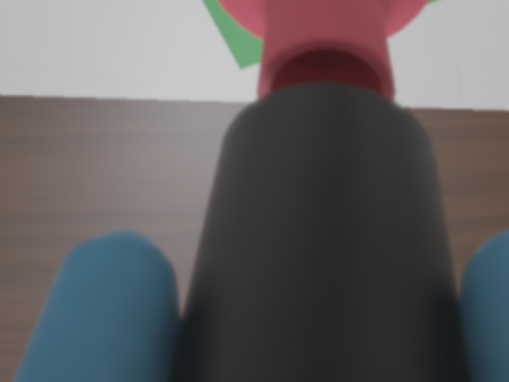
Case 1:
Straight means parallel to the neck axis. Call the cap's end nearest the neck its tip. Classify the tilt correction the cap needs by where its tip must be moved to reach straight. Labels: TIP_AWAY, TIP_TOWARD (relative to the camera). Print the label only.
TIP_AWAY
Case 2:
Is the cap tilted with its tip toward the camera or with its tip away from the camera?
It's tilted 4° with its tip toward the camera.
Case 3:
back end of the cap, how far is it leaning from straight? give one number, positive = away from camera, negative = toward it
+4°
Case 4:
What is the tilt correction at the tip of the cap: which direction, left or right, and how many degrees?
Left, 3°
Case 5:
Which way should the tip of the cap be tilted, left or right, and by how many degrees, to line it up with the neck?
Left, 3 degrees
